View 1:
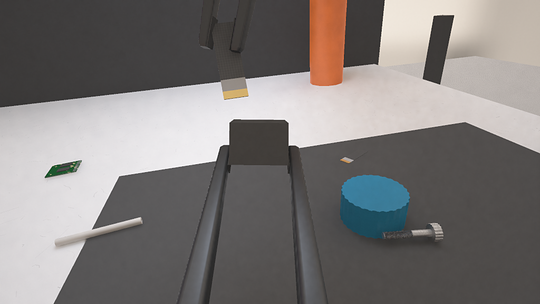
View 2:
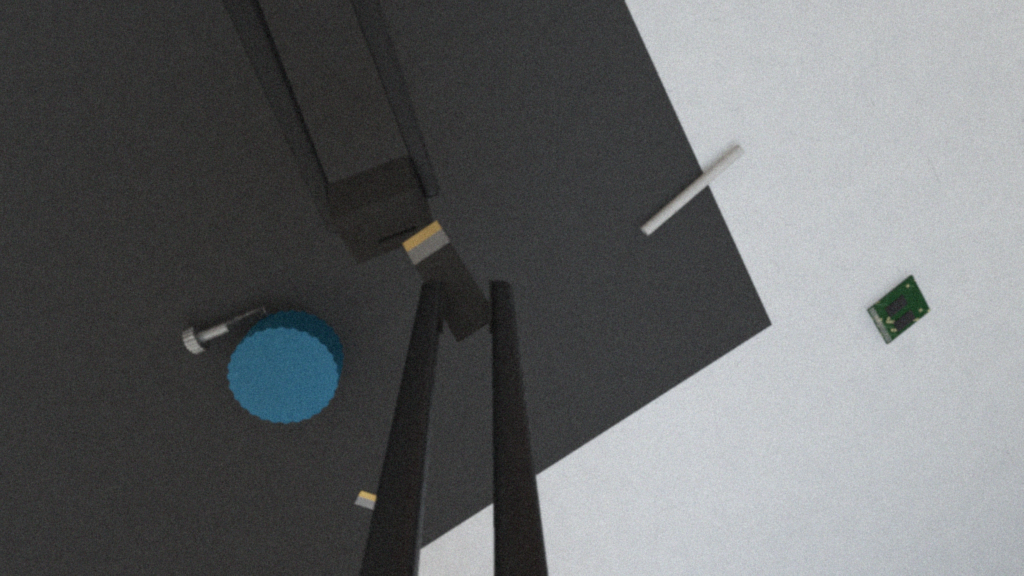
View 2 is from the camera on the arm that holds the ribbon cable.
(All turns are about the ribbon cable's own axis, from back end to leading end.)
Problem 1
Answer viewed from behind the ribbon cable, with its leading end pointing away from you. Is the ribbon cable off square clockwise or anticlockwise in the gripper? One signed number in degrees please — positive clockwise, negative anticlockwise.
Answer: -23.3
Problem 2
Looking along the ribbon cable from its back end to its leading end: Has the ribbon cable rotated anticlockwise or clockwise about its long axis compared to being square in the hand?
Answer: anticlockwise
